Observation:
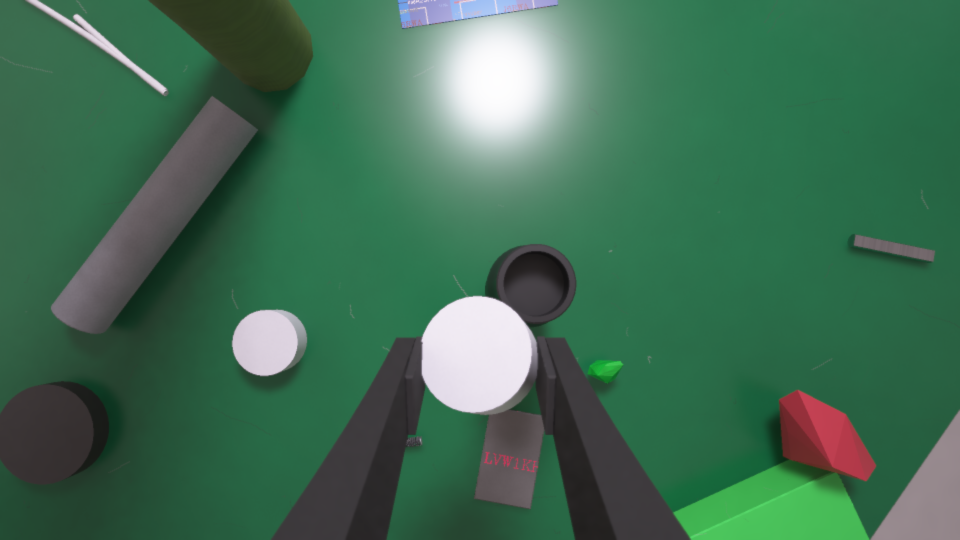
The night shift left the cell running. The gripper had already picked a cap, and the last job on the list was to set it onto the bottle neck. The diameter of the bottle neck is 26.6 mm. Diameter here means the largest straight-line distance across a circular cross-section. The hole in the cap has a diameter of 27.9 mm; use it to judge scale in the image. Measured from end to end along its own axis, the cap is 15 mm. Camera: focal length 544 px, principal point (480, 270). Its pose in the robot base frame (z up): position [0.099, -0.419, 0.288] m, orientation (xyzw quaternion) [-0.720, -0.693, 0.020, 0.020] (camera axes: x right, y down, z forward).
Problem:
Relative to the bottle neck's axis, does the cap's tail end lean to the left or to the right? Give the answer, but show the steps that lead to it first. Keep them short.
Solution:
Leading end at (486, 360)
10 mm back along its center line: (478, 355)
If it were straight, that would be at (487, 363)
The difference has a component of 8.4 px to the left
At about 3.47 px/mm, that's 8.4 / 3.47 = 2.4 mm
Its tail end leans asin(2.4 / 10) = 14° that way, so its leading end points to the right
So: left
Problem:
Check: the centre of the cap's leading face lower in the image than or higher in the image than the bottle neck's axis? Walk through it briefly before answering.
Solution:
Leading end at (486, 360), bottle neck at (536, 283)
Gap along the axis ≈ 12.4 mm
Pushed straight on, it lands at (486, 355)
Its miss has a component of 72.3 px toward the bottom of the picture
Scale that way ≈ 3.04 px/mm
Offset = 72.3 / 3.04 = 23.8 mm
So: lower
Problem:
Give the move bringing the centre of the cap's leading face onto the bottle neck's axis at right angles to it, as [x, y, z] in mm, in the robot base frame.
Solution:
[-23.1, 17.6, 0.0]
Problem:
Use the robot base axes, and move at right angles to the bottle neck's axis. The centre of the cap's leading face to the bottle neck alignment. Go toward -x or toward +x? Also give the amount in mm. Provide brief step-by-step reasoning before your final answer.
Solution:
Move to the right ≈ 16.7 mm, along [0.04, 1.00, 0.00]
Move toward the bottom of the picture ≈ -23.8 mm, along [1.00, -0.04, 0.00]
x: 16.7 × 0.04 + -23.8 × 1.0 = -23.1 mm
So: 23.1 mm -x
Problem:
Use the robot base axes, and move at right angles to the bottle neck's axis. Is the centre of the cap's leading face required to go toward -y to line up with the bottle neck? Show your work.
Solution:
Move to the right ≈ 16.7 mm, along [0.04, 1.00, 0.00]
Move toward the bottom of the picture ≈ -23.8 mm, along [1.00, -0.04, 0.00]
y: 16.7 × 1.0 + -23.8 × -0.04 = 17.7 mm
So: no
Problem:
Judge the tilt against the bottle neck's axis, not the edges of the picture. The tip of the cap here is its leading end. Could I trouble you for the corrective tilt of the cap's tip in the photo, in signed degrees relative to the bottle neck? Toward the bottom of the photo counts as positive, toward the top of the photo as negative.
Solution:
-14°
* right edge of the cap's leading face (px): (539, 358)
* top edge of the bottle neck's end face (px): (536, 245)
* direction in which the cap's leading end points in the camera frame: [0.24, 0.29, 0.93]
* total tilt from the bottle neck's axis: 20°
